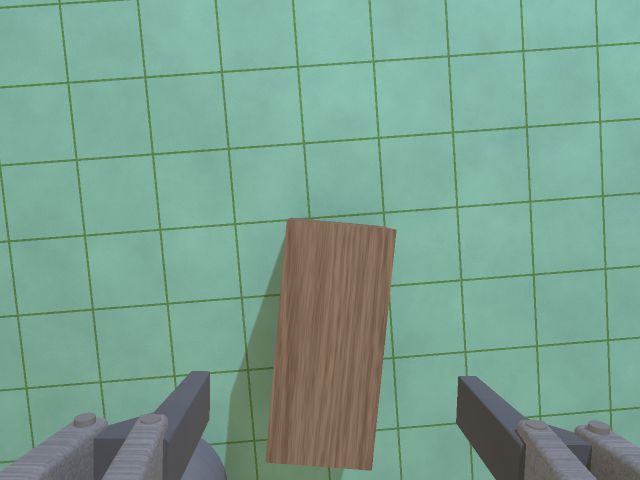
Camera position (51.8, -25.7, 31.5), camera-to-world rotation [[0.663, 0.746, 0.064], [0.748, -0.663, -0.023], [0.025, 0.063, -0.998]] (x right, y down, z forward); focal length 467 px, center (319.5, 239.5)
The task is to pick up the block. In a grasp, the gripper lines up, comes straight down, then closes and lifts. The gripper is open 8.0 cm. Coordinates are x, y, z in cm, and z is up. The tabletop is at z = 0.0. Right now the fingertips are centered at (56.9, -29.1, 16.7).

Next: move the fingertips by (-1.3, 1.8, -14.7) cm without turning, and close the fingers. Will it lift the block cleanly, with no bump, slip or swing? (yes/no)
yes

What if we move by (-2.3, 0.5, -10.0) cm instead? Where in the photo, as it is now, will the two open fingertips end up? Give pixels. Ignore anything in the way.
(227, 284) and (377, 287)

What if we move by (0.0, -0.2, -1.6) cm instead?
(216, 380) and (439, 384)

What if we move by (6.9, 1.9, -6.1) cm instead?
(370, 423) and (541, 426)

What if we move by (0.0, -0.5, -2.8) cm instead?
(215, 375) and (424, 379)

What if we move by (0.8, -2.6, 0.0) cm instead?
(167, 466) and (413, 469)

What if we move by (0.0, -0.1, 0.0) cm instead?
(208, 397) and (455, 401)

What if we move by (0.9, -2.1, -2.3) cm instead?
(196, 426) and (410, 429)
